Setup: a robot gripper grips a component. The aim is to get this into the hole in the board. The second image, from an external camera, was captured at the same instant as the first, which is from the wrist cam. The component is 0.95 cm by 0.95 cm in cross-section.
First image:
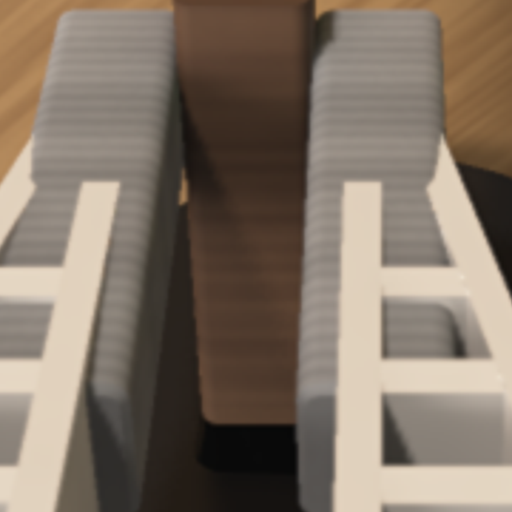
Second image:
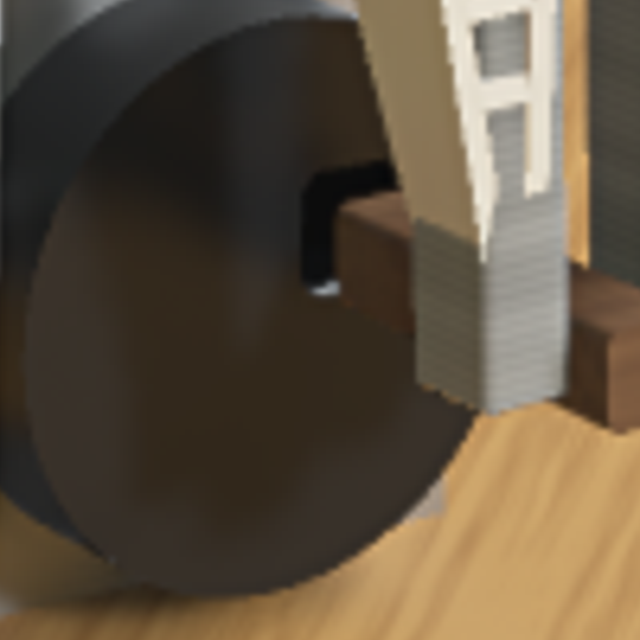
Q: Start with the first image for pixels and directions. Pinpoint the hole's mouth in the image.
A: (270, 418)

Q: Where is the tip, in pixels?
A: (264, 378)

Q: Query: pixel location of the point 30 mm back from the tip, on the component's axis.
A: (250, 89)

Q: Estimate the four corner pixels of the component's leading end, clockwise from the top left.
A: (210, 335), (324, 335), (320, 423), (201, 423)

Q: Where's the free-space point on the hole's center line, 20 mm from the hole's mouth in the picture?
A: (261, 236)

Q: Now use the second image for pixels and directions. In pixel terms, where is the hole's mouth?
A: (353, 226)

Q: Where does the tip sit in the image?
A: (380, 246)

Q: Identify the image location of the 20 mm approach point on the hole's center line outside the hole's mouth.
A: (482, 286)

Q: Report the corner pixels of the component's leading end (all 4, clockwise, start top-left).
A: (335, 206), (422, 184), (424, 285), (338, 307)

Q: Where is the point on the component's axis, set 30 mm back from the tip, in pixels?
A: (577, 338)

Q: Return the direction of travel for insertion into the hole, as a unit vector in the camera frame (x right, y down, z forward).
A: [-0.58, -0.38, 0.71]

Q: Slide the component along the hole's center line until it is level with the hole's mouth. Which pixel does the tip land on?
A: (357, 235)

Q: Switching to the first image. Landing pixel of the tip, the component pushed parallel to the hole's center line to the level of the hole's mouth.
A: (265, 408)

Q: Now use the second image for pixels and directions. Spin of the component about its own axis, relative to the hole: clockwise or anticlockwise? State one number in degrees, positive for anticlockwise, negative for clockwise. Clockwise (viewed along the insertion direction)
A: 2.6

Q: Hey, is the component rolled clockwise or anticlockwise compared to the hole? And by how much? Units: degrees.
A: anticlockwise, 2.6°

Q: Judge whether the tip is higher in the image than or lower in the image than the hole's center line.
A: lower

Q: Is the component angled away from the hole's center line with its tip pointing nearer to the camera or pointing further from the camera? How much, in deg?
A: 0.0°

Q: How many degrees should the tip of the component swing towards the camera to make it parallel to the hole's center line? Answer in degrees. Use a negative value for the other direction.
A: 0.0

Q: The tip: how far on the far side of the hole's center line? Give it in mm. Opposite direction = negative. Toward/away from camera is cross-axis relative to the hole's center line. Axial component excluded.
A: 0.9

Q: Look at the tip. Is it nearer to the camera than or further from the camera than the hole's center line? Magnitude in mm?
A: further, 0.9 mm

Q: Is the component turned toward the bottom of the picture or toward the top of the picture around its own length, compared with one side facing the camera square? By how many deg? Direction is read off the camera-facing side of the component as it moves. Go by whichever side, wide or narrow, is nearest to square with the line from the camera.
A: down, 32.2°

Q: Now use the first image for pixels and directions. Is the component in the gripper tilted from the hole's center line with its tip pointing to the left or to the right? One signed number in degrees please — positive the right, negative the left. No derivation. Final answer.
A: 0.0
